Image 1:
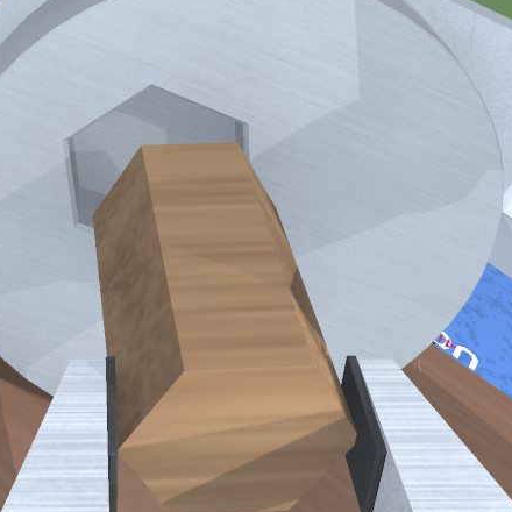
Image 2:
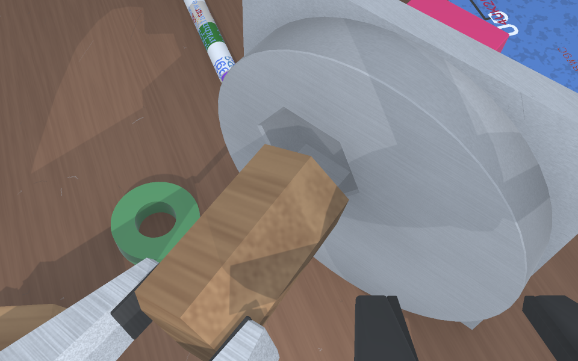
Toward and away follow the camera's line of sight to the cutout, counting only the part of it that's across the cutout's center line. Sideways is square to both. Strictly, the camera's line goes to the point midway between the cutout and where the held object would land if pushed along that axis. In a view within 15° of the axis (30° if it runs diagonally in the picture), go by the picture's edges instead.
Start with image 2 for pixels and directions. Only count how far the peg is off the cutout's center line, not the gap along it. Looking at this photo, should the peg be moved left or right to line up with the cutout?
It should be moved left.
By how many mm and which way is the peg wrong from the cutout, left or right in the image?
5 mm right
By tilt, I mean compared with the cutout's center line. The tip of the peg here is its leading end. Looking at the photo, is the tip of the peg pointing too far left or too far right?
It's pointing too far left.
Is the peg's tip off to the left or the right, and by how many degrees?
The left, 3°
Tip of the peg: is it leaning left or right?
Left.
